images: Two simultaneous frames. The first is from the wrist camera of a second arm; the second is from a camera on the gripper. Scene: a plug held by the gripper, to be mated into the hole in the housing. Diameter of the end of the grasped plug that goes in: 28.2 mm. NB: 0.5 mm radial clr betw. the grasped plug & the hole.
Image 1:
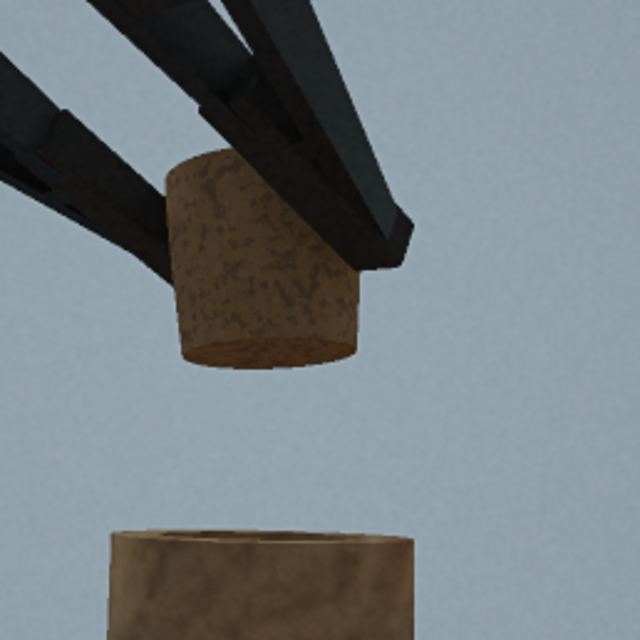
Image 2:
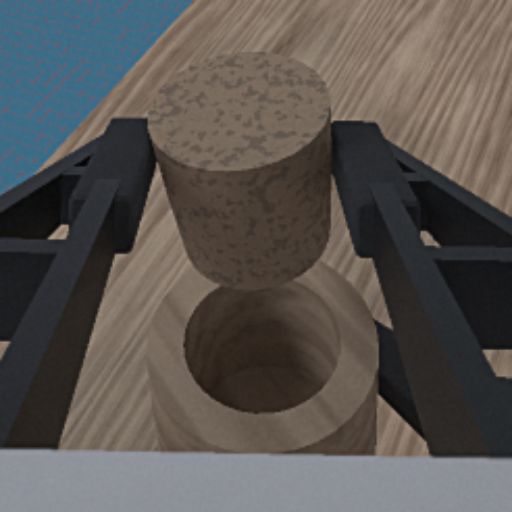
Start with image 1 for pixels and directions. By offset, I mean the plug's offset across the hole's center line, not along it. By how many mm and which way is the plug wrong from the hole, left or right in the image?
0.6 mm right
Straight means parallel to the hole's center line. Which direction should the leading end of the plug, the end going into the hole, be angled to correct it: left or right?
left
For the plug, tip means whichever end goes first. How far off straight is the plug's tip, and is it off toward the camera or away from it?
3°, toward the camera
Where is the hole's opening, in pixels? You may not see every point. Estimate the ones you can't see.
(262, 535)
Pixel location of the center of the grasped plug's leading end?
(269, 354)
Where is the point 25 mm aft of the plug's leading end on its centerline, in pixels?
(263, 192)
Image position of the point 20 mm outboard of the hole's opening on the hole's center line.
(264, 396)
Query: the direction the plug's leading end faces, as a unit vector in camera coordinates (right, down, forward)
[0.03, 0.98, -0.19]
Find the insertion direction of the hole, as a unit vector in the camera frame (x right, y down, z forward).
[-0.02, 0.99, -0.14]
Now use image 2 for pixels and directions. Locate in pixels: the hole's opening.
(261, 338)
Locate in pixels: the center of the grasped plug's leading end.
(256, 229)
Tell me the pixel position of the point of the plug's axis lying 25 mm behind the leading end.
(239, 114)
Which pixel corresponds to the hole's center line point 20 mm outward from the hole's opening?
(257, 259)
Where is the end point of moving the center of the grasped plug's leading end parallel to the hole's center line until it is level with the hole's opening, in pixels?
(262, 334)
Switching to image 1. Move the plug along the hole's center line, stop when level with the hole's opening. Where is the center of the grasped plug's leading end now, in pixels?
(266, 535)
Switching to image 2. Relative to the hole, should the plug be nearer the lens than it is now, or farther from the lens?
Nearer
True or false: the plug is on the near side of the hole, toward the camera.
False
